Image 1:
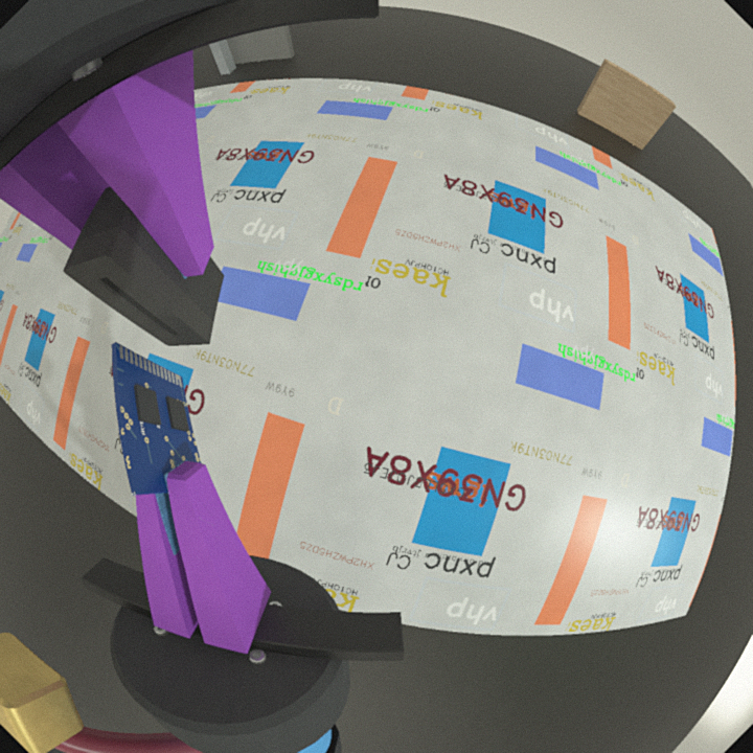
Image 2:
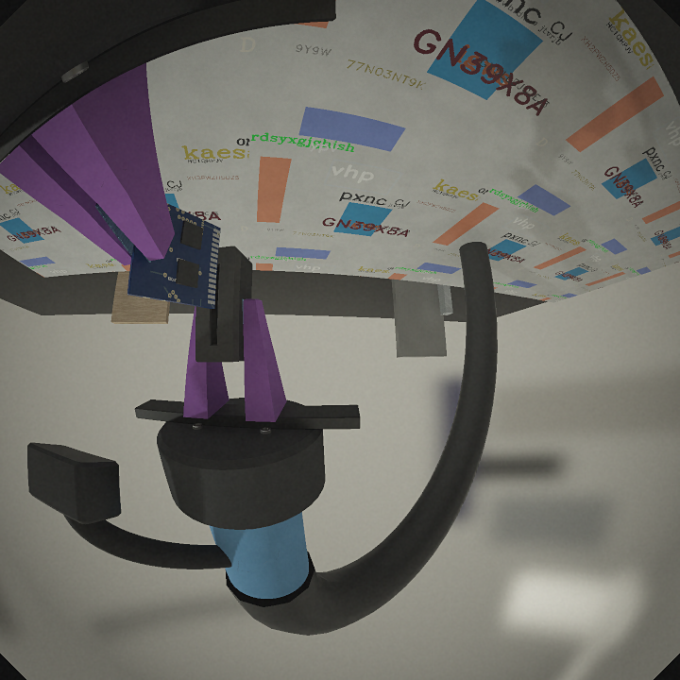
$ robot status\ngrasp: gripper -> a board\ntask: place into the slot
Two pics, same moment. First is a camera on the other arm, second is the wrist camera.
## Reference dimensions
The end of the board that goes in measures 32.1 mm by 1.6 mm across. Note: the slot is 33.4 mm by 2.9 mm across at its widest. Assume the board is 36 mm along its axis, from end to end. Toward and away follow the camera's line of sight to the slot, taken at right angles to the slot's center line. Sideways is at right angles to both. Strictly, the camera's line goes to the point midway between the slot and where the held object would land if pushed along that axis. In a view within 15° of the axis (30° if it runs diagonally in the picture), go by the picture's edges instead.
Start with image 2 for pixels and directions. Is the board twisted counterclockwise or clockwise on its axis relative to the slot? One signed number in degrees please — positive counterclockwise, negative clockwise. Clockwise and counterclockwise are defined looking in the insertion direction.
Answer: 0.0
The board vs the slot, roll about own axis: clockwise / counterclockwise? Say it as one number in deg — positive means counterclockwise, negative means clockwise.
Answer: 0.0
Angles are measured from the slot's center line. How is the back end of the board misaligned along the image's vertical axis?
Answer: Tilted down
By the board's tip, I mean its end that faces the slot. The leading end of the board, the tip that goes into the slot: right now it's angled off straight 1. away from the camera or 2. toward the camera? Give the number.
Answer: 2
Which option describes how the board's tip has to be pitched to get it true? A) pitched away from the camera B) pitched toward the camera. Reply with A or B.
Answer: A
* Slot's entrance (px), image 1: (143, 312)
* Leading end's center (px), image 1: (150, 362)
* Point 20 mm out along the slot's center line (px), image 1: (127, 390)
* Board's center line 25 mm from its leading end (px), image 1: (165, 449)
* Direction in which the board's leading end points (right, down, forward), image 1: [-0.37, -0.90, 0.24]
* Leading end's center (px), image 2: (216, 267)
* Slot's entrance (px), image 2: (214, 303)
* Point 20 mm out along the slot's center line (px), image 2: (190, 293)
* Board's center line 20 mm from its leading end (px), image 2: (174, 253)
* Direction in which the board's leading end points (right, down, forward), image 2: [0.37, 0.04, 0.93]
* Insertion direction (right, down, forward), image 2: [0.01, 0.04, 1.00]
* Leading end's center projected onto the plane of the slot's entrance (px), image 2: (225, 273)
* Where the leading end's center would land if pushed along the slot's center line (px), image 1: (157, 331)
